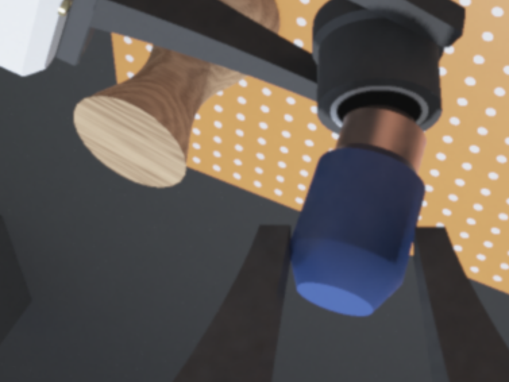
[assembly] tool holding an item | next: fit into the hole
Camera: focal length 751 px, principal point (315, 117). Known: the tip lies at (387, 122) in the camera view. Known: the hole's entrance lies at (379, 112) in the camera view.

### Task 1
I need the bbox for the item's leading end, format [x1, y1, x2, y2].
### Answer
[359, 104, 416, 138]

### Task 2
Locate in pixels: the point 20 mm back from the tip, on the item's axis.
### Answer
(363, 203)

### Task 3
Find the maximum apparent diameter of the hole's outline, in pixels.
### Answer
86

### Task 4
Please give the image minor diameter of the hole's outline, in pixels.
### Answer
43

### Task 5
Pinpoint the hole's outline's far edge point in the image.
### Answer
(379, 133)

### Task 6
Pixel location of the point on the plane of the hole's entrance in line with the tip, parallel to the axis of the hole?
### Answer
(387, 114)

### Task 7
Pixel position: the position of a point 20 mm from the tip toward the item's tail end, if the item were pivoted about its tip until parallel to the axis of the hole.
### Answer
(390, 207)

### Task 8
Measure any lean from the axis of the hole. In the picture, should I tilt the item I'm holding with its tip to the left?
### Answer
Yes

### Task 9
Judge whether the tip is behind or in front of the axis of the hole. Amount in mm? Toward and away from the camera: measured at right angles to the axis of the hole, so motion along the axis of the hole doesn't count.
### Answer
1 mm behind

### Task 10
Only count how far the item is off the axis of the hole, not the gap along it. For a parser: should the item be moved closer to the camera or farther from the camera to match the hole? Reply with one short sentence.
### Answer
It should be moved closer to the camera.

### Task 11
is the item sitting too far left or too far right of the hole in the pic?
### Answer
too far right

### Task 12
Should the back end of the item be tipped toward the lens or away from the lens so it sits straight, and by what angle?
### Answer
Away from the lens, 2°

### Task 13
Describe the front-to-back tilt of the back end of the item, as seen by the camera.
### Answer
Leaning toward the camera

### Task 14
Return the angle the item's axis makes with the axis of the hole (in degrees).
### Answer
16
